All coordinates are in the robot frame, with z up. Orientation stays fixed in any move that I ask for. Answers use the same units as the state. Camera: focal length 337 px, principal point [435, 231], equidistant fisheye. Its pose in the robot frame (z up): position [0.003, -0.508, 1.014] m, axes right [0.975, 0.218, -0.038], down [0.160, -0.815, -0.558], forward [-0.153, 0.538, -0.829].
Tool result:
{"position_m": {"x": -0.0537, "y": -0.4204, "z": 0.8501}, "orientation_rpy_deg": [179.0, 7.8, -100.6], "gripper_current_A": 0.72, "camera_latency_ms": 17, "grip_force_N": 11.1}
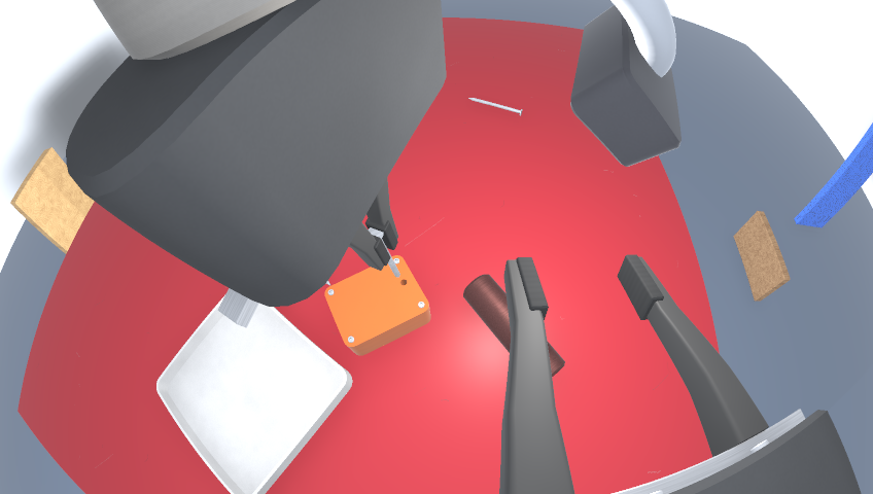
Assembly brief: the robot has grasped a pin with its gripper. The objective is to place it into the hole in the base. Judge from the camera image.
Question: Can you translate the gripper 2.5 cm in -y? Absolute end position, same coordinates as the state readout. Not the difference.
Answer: {"x": -0.0537, "y": -0.4454, "z": 0.8501}

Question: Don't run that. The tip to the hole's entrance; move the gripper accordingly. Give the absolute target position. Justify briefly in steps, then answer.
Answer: Now at {"x": -0.0537, "y": -0.4204, "z": 0.8501}
Move by {"x": 0.0017, "y": 0.0014, "z": -0.0104}
x: -0.0537 + 0.0017 = -0.0520
y: -0.4204 + 0.0014 = -0.4190
z: 0.8501 - 0.0104 = 0.8397
Final answer: {"x": -0.0520, "y": -0.4190, "z": 0.8397}
